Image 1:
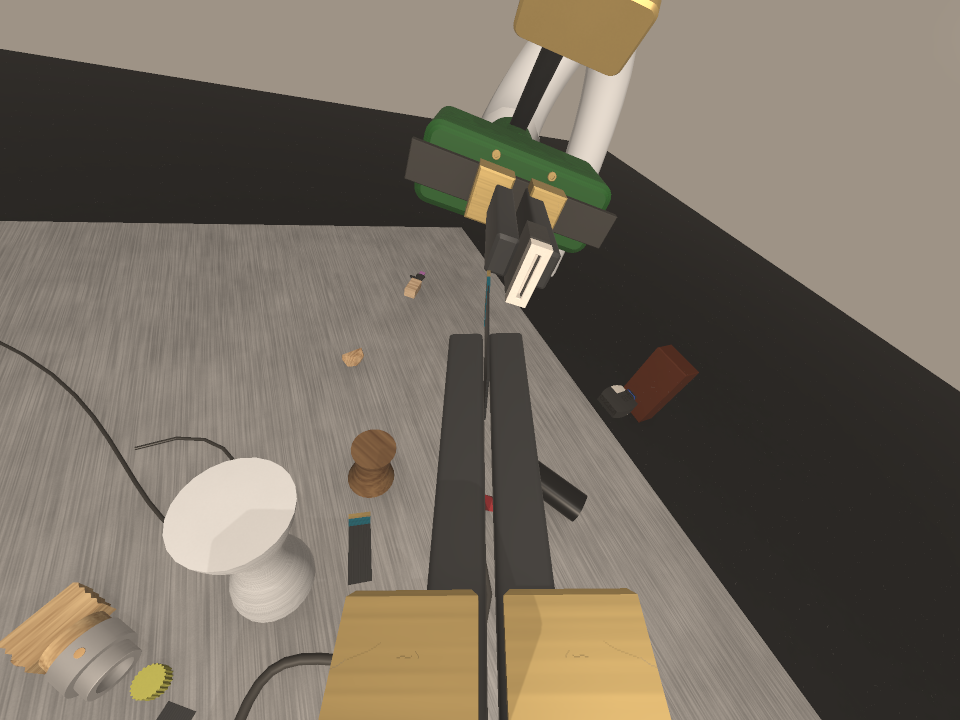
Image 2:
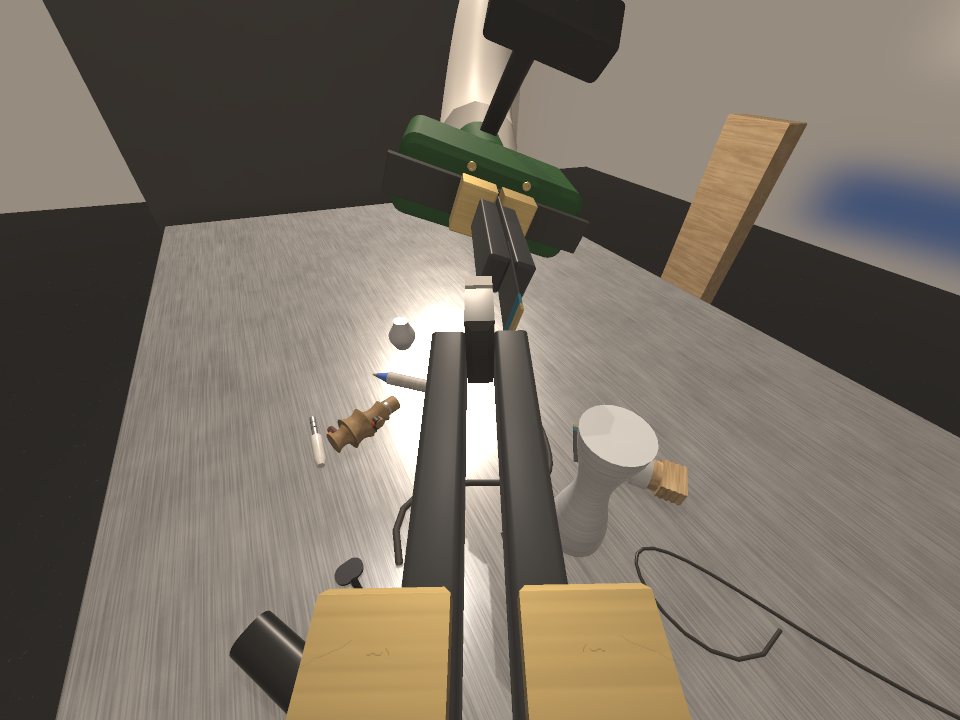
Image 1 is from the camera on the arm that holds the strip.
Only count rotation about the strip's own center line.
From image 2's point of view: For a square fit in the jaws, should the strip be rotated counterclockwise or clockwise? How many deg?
Clockwise, 4°

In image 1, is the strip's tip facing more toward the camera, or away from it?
Away
